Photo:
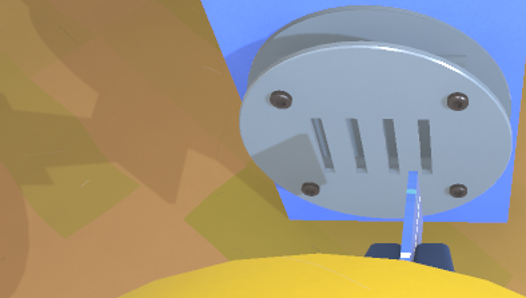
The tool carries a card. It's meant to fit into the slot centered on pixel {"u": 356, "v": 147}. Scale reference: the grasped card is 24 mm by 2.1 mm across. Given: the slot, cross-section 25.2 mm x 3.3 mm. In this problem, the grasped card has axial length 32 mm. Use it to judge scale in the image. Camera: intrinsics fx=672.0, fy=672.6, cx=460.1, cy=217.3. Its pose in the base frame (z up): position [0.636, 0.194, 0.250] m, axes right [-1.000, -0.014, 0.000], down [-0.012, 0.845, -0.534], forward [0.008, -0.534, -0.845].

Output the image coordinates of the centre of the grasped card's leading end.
(416, 197)
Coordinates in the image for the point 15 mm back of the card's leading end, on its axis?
(411, 252)
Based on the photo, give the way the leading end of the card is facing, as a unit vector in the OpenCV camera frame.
[0.05, -0.87, 0.49]
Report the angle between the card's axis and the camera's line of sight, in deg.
59°
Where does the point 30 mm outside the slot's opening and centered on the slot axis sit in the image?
(345, 238)
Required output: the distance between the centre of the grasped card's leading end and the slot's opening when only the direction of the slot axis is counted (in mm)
27 mm
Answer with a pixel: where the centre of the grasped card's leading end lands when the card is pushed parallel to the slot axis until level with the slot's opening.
(421, 114)
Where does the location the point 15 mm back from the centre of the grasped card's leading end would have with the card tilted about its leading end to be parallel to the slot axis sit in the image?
(413, 250)
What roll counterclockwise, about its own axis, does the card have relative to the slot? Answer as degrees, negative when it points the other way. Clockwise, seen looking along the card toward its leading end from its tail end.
0
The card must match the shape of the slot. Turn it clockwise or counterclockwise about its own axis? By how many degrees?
0°
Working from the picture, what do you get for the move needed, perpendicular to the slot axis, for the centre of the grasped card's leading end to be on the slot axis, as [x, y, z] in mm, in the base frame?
[19.2, 0.0, -14.6]
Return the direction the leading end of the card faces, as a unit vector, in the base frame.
[-0.03, -1.00, 0.05]
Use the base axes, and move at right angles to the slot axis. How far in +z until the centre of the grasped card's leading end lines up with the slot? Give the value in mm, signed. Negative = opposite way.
-15
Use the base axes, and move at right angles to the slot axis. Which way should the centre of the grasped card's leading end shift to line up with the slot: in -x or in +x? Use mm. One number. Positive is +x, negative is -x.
19
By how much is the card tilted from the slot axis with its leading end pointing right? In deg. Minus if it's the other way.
1
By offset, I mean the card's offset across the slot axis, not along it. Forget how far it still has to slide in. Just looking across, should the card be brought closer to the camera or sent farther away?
farther away
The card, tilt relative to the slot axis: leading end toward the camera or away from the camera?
toward
